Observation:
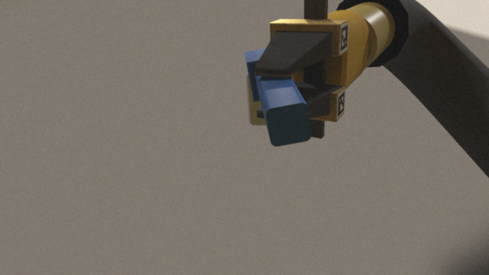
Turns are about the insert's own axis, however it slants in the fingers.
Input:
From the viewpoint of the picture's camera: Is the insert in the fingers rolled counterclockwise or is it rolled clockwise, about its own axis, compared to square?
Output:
counterclockwise
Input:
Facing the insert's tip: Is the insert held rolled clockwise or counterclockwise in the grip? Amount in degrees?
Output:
counterclockwise, 7°
